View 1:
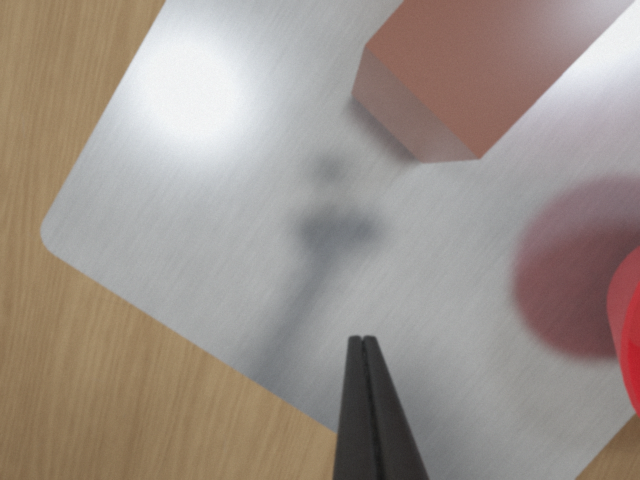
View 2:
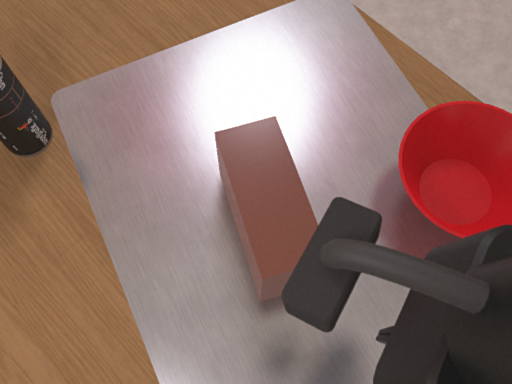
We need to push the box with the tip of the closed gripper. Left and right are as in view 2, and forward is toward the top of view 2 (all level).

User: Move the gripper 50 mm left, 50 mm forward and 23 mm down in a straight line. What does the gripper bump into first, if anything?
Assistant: Nothing
